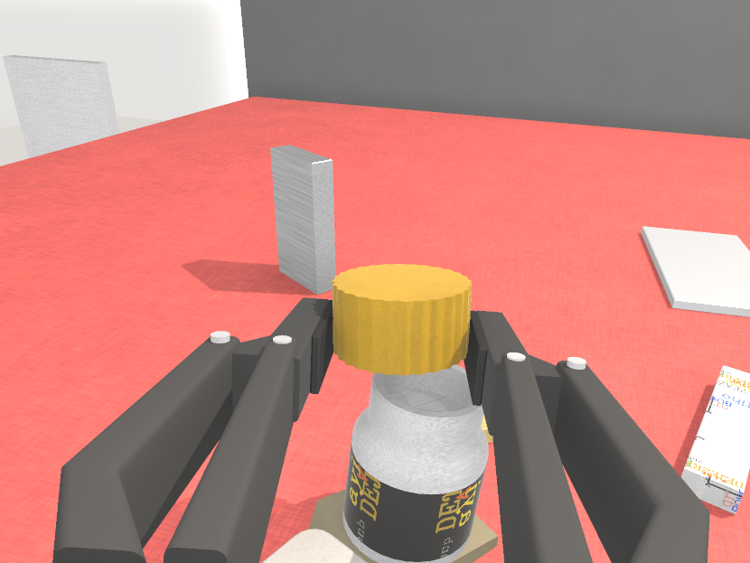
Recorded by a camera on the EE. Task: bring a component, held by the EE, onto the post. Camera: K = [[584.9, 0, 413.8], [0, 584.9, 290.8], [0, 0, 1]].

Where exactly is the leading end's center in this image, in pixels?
[401, 347]
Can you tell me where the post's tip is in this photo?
[430, 384]
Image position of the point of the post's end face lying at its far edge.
[432, 358]
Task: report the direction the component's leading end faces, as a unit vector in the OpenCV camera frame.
[-0.02, 0.96, 0.29]
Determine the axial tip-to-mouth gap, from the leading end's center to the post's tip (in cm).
1.2
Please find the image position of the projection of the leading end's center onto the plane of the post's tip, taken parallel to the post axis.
[396, 378]
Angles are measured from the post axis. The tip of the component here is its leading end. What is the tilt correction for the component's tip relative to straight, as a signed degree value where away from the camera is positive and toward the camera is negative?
+5°
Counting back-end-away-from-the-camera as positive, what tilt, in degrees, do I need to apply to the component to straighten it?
-5 degrees
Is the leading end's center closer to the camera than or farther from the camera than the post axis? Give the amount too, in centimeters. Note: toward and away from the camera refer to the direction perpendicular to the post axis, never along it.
0.1 cm farther
